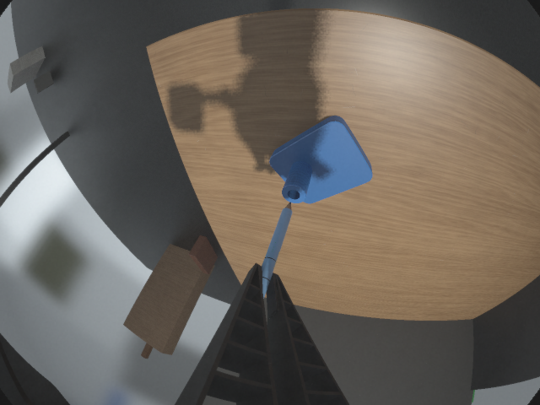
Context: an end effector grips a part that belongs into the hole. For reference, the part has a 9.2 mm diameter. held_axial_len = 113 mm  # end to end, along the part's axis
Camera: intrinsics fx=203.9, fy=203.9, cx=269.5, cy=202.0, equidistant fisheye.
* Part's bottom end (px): (290, 202)
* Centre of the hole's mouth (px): (293, 194)
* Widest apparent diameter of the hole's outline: 13 px
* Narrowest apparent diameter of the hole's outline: 9 px
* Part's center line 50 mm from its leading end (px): (274, 248)
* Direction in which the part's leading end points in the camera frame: [0.30, -0.69, 0.65]
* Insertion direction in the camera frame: [0.30, -0.69, 0.65]
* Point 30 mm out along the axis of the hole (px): (285, 218)
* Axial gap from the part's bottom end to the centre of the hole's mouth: 10.8 mm
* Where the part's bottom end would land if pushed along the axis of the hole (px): (293, 194)
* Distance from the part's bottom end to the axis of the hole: 0.8 mm
